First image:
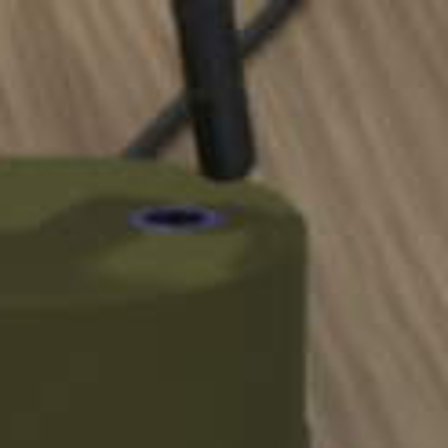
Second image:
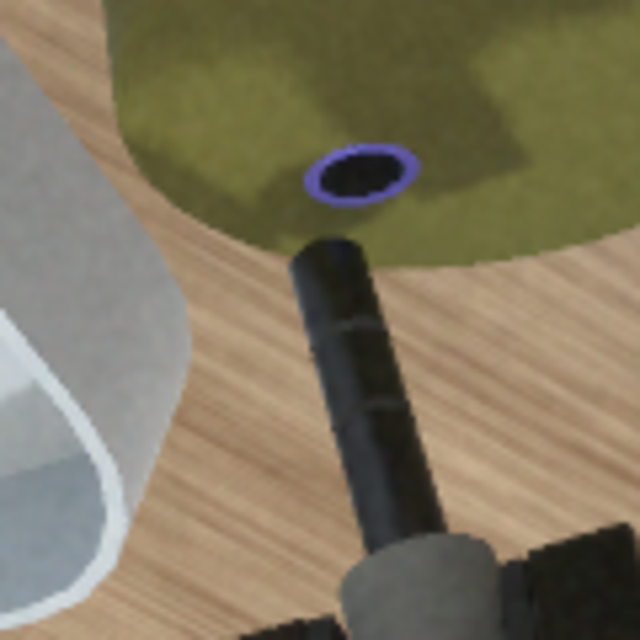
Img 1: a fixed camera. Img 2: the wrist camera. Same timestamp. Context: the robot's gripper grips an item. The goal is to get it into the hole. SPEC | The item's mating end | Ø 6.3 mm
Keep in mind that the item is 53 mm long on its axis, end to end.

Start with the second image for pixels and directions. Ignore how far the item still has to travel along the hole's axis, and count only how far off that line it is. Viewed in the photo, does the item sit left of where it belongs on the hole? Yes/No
Yes
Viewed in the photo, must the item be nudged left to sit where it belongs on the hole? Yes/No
No
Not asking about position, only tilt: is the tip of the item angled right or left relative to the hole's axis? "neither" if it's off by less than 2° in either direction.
Left
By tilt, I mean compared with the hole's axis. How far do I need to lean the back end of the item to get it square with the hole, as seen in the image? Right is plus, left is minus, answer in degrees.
-5°
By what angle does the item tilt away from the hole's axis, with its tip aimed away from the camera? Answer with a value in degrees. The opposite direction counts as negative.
8
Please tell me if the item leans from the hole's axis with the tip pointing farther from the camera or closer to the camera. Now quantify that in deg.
Farther, 8°
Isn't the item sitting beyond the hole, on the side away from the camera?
Yes
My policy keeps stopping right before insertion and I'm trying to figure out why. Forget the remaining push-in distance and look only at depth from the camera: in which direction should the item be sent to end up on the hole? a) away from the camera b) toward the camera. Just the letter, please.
b
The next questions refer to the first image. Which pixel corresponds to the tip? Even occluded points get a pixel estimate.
(229, 175)
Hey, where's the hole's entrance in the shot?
(175, 218)
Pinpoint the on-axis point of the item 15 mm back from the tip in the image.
(206, 29)
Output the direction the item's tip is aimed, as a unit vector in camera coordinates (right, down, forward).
[0.17, 0.84, 0.51]
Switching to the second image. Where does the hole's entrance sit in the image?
(361, 174)
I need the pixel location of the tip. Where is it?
(324, 253)
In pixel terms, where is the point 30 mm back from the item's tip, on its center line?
(417, 576)
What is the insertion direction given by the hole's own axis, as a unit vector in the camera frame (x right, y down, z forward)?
[-0.15, -0.87, 0.48]
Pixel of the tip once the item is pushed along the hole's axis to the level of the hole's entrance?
(316, 208)
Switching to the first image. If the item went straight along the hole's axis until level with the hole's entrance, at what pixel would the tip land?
(229, 216)
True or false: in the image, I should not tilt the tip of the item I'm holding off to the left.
False
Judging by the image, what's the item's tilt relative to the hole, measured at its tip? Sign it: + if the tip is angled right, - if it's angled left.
9°
